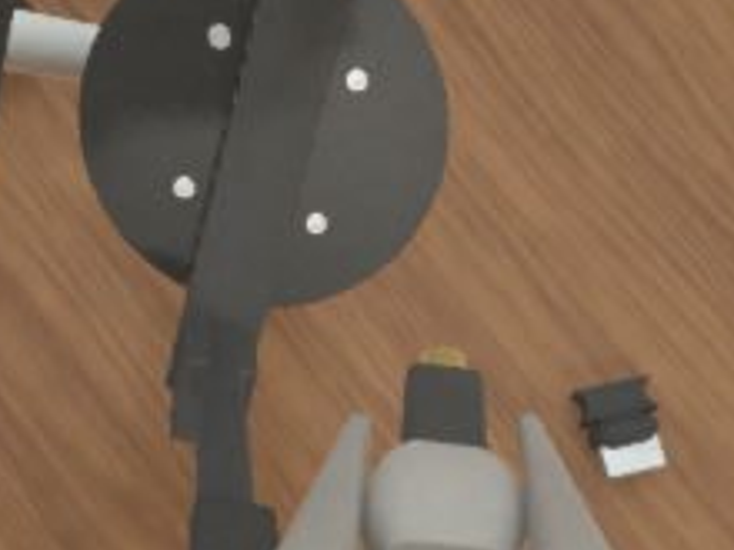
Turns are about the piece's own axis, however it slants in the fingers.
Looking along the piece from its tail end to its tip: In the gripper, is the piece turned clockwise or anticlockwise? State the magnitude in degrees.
clockwise, 8°

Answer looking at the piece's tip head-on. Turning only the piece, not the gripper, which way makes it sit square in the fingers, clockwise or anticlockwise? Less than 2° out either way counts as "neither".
clockwise

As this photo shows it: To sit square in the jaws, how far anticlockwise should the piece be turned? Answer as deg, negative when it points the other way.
8

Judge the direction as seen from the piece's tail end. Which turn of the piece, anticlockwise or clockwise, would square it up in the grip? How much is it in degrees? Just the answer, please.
anticlockwise, 8°
